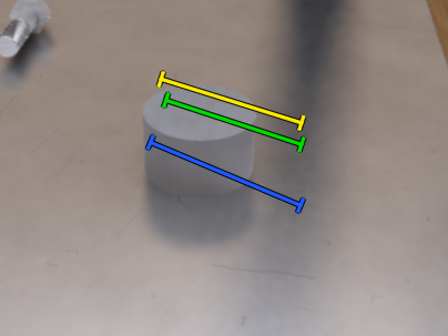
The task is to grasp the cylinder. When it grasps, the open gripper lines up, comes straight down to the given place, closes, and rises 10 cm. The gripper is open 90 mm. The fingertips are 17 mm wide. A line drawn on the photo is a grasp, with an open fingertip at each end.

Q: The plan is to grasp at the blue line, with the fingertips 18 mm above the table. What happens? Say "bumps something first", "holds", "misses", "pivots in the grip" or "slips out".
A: bumps something first
